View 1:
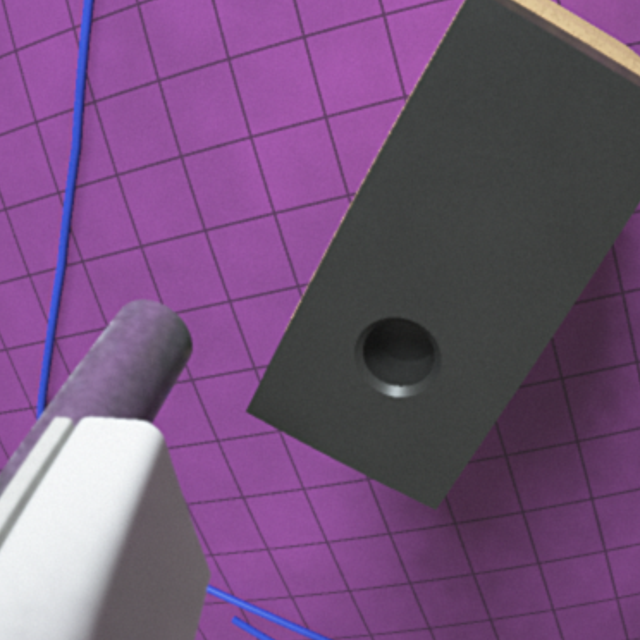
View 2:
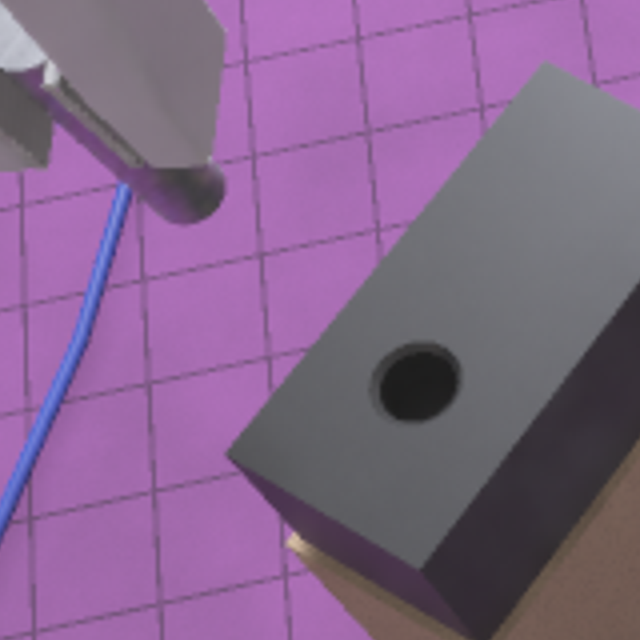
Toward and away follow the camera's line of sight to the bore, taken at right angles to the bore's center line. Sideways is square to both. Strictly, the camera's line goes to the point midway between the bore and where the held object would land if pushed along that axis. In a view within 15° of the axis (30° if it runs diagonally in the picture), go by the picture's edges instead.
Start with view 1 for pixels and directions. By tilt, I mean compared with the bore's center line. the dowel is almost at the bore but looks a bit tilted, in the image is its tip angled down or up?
its tip is angled up.

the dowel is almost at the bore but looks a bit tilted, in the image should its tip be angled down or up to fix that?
its tip should be angled down.

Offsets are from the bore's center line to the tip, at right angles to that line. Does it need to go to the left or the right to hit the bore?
right

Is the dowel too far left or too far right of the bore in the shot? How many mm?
Left, 28 mm

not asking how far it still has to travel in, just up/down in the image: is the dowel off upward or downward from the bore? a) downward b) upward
b

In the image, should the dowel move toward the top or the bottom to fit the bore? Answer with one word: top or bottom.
bottom
